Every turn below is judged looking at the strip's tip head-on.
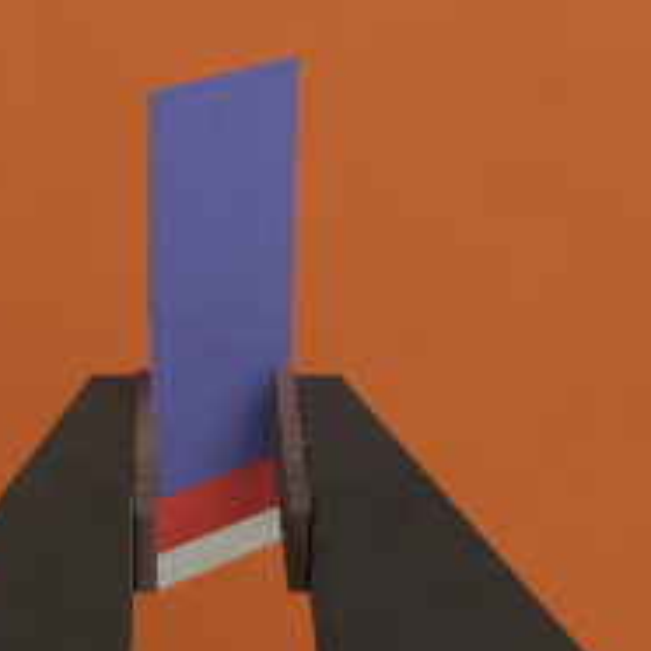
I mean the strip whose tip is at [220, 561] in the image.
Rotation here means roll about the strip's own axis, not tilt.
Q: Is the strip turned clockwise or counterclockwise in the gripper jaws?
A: Clockwise

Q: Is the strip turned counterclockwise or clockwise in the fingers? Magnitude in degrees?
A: 32° clockwise
